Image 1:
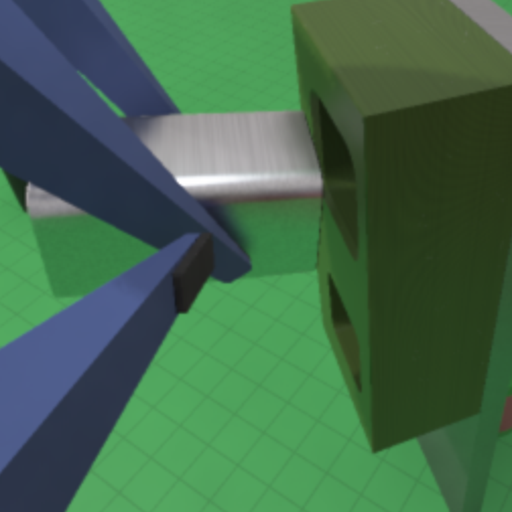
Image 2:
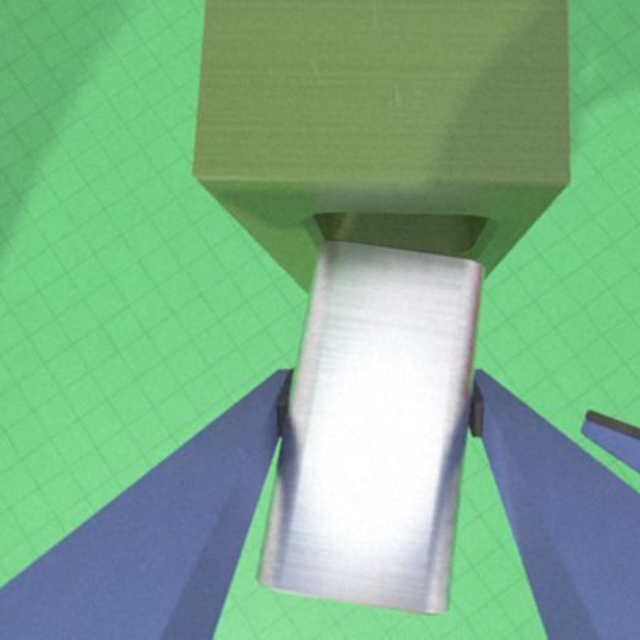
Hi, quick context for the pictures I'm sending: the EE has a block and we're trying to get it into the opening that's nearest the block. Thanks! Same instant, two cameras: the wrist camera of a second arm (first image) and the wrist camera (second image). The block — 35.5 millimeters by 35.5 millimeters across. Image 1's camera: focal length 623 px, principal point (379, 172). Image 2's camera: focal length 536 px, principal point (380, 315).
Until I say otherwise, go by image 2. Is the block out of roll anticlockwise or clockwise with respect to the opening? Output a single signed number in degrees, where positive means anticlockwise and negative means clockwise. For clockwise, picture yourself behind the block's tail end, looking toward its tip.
-1.5
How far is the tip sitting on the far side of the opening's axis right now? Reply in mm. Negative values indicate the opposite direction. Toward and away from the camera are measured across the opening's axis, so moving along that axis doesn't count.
+3
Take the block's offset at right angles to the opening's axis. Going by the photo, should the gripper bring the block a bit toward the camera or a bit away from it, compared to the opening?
A bit toward the camera, 3 mm.
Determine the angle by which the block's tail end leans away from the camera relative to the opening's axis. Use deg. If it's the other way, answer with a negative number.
-7.4
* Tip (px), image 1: (309, 189)
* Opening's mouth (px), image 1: (333, 174)
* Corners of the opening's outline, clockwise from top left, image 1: (310, 87), (352, 160), (357, 263), (319, 185)
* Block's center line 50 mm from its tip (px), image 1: (117, 203)
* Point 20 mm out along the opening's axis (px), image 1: (263, 191)
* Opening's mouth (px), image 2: (399, 241)
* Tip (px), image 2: (398, 275)
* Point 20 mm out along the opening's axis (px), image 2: (397, 328)
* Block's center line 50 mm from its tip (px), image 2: (365, 500)
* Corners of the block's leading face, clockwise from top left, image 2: (317, 236), (487, 260), (460, 306), (330, 287)
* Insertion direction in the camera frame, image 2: [0.03, -0.99, 0.13]
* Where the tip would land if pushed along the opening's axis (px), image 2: (399, 245)
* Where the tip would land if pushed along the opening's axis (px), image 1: (334, 183)
